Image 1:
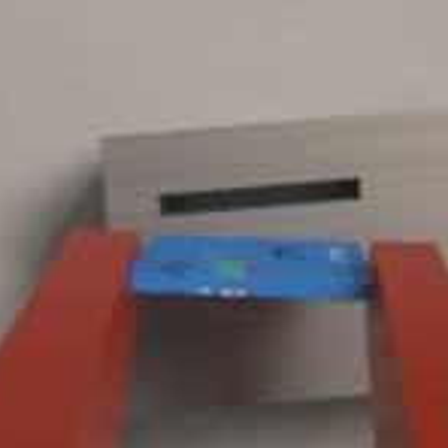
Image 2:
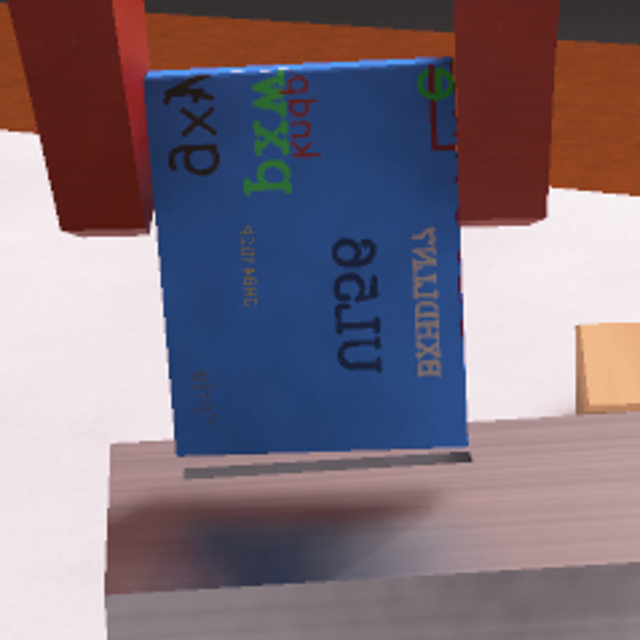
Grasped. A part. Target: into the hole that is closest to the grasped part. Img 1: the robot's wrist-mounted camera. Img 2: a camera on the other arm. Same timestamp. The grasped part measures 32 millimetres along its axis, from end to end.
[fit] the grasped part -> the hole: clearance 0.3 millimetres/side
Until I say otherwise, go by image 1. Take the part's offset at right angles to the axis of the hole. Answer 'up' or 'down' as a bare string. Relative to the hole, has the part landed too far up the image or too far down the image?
down
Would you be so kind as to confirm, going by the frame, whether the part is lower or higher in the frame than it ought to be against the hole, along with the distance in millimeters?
Lower, 6 mm
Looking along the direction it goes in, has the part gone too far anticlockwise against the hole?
No
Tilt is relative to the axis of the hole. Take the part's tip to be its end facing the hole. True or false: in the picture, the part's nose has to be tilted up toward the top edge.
False
